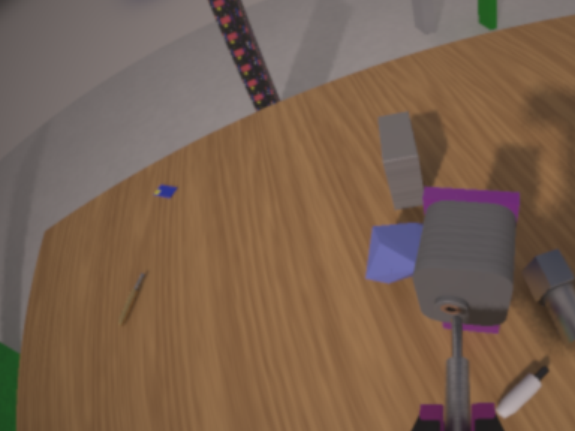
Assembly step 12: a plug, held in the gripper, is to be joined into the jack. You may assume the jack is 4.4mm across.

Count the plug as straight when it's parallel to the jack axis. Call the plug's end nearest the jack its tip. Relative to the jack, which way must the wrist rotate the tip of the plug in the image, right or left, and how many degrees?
Right, 8 degrees
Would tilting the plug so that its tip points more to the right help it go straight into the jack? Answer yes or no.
yes
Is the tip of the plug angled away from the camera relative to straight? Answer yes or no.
yes
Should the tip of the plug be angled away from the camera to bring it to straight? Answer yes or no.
no
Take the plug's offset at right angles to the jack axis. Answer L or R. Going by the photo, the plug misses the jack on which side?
R
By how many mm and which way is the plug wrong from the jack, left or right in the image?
2.6 mm right
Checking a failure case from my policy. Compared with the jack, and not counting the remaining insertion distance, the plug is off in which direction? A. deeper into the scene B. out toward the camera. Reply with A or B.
B
